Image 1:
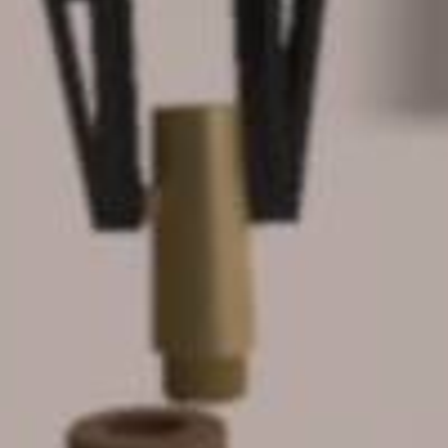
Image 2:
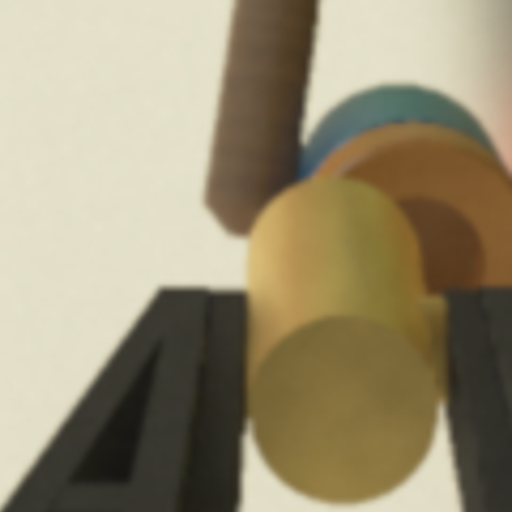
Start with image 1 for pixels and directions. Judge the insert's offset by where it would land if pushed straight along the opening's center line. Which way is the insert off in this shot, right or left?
It's off to the right.

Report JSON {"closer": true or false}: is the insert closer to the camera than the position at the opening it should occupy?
{"closer": true}

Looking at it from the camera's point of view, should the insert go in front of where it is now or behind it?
behind
